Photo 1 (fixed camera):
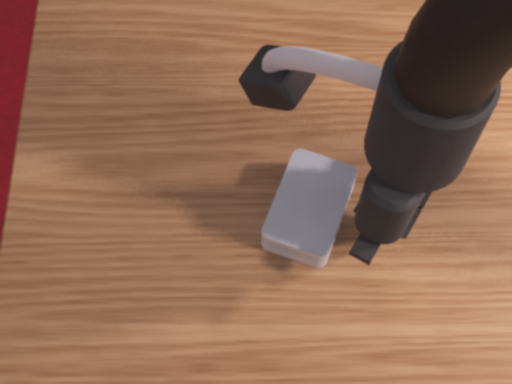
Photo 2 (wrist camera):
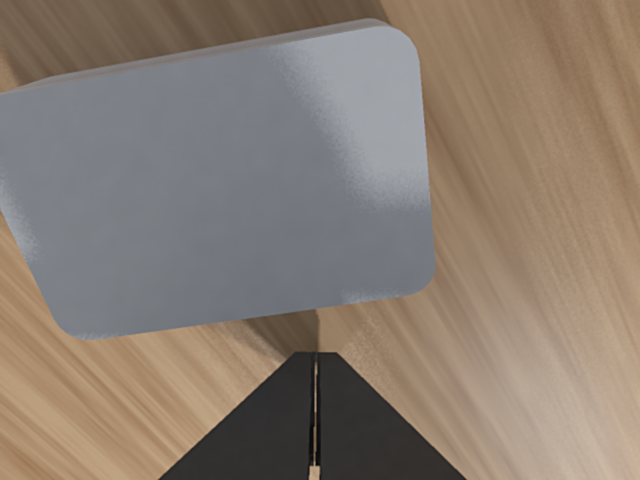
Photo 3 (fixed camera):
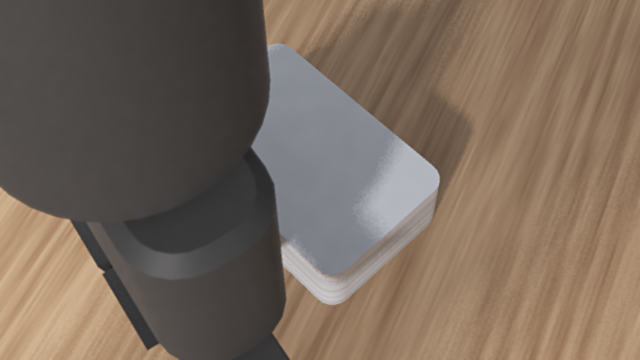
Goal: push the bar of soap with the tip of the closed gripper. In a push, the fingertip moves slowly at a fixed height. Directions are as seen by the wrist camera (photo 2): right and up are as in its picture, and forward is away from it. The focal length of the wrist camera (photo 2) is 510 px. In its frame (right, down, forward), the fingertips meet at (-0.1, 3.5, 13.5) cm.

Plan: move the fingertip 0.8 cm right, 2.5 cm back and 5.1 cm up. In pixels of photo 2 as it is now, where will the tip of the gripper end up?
(352, 165)

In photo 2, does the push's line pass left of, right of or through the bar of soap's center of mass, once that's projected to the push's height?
Right of it

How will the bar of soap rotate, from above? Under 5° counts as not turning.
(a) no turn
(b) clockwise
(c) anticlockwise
c
